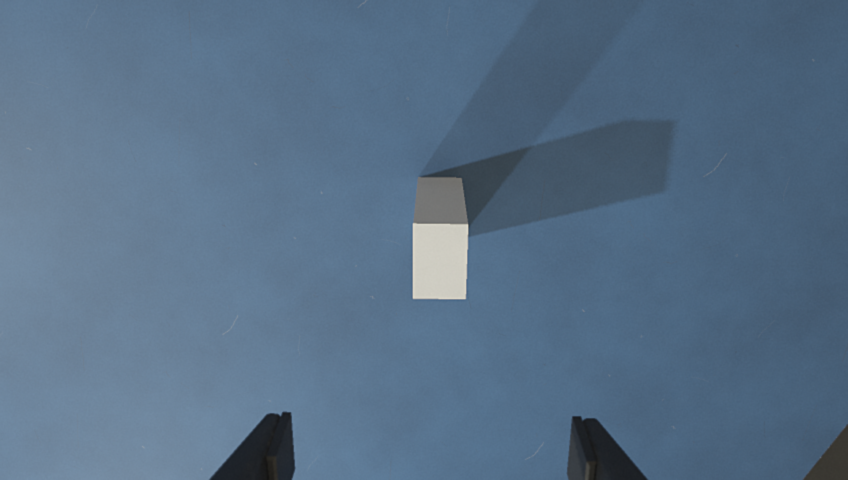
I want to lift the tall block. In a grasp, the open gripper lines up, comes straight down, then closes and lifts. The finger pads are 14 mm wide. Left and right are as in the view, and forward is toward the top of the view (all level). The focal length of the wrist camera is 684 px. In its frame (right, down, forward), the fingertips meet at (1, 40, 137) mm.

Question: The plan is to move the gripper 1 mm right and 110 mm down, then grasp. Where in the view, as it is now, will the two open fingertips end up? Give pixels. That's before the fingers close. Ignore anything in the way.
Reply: (359, 249) and (515, 251)

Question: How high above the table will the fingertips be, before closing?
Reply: 55 mm

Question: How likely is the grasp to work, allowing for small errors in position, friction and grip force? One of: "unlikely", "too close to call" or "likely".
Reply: likely

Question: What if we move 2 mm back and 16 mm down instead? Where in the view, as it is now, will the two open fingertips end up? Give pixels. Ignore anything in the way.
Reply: (308, 404) and (554, 408)

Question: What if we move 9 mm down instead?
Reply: (302, 413) and (560, 417)

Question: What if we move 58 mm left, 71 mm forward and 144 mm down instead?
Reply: (199, 33) and (349, 34)

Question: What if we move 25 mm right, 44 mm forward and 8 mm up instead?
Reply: (416, 247) and (746, 251)

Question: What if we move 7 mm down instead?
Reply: (300, 418) and (562, 422)

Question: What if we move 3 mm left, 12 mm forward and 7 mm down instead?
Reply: (284, 368) and (554, 372)

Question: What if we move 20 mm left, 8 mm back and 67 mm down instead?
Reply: (271, 324) and (457, 327)
